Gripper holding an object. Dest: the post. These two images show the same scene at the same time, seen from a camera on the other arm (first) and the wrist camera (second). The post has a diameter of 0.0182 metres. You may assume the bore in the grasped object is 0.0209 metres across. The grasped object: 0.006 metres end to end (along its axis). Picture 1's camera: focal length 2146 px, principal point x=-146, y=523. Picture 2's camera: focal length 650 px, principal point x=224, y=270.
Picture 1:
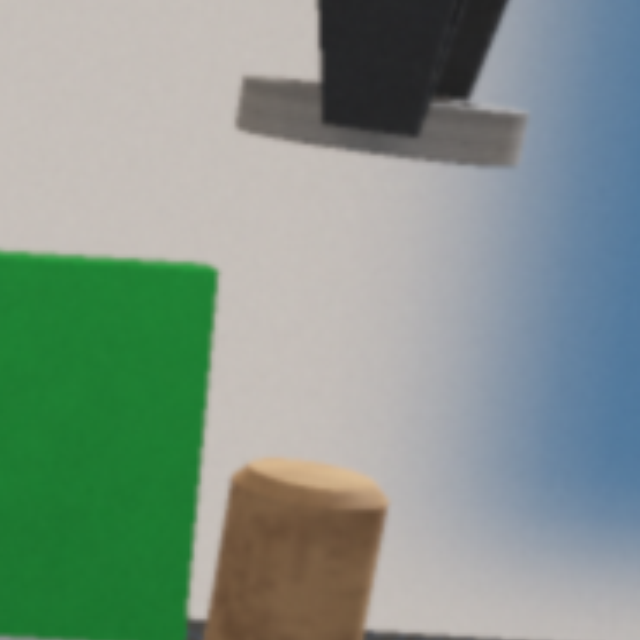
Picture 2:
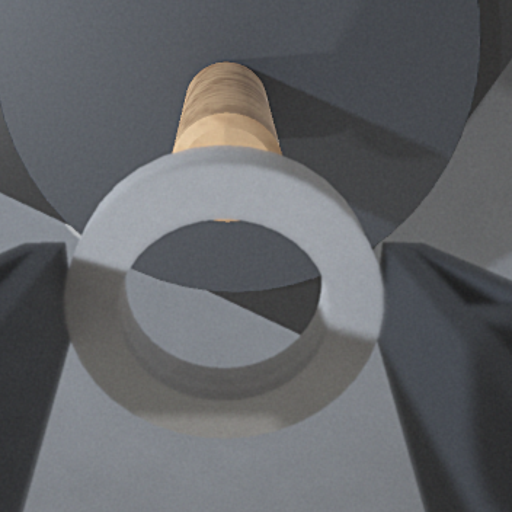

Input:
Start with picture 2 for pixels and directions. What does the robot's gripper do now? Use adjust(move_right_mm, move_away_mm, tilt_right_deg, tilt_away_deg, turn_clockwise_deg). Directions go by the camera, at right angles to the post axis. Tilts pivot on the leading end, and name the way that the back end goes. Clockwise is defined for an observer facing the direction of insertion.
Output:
adjust(0.5, 0.3, 0, 0, 0)
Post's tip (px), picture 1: x=312, y=473
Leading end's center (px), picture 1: x=374, y=146
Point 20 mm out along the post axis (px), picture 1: x=343, y=304
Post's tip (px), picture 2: x=227, y=173
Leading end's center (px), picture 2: x=223, y=287
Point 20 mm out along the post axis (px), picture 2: x=227, y=223
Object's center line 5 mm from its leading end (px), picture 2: x=223, y=312
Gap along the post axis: 38.0 mm
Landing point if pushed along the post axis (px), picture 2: x=223, y=171
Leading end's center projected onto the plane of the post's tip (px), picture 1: x=315, y=473
